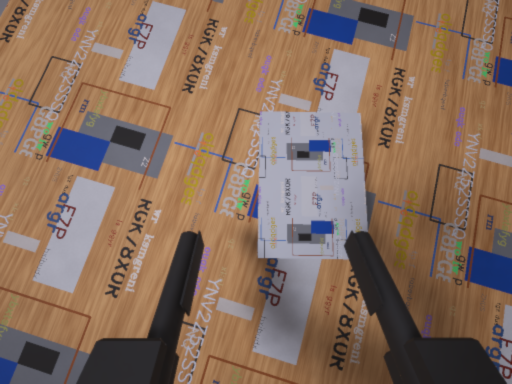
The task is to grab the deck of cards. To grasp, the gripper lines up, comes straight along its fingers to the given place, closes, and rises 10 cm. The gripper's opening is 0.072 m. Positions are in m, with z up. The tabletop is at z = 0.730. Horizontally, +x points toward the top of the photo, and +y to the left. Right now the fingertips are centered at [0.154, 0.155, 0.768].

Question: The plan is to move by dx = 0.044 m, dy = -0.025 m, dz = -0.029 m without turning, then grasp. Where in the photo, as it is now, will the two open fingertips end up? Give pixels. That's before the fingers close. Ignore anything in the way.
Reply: [253, 167] and [361, 168]

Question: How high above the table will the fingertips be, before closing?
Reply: 0.009 m

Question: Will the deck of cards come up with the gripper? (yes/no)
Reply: yes
